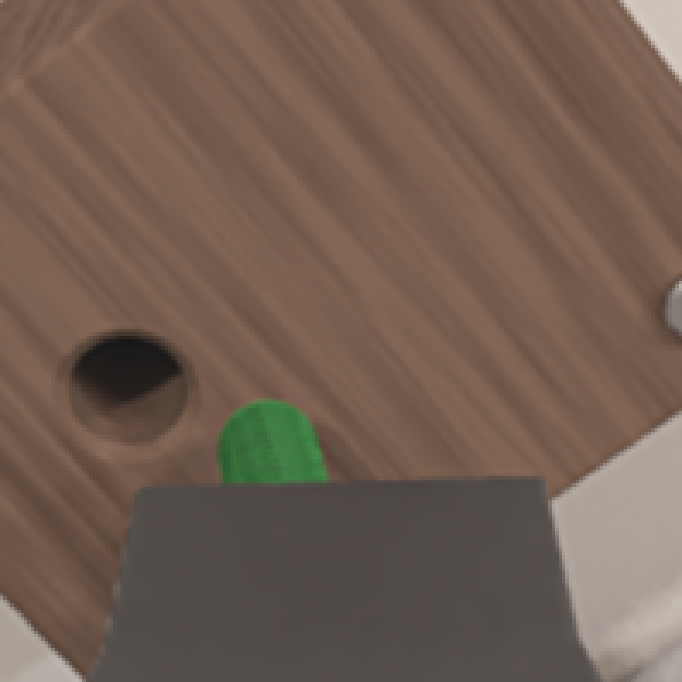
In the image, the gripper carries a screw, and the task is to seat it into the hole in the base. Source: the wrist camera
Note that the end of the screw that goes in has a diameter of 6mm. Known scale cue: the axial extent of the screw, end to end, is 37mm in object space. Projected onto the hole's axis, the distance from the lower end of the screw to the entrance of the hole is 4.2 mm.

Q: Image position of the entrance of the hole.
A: (127, 396)

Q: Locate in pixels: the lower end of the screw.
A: (266, 444)

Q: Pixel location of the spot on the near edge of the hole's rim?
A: (128, 341)

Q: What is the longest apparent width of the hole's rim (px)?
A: 121 px

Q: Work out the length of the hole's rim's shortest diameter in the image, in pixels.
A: 109 px

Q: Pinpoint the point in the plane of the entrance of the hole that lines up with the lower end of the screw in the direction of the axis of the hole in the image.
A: (266, 413)

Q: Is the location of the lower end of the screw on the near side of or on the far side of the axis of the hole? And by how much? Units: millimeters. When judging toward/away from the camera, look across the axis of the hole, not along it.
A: far side, 0.7 mm

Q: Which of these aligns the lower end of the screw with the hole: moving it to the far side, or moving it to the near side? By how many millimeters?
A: near side, 0.7 mm

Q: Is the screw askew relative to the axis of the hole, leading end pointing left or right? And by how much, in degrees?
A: left, 5°

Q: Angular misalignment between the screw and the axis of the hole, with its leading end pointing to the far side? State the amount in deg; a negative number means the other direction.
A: +2
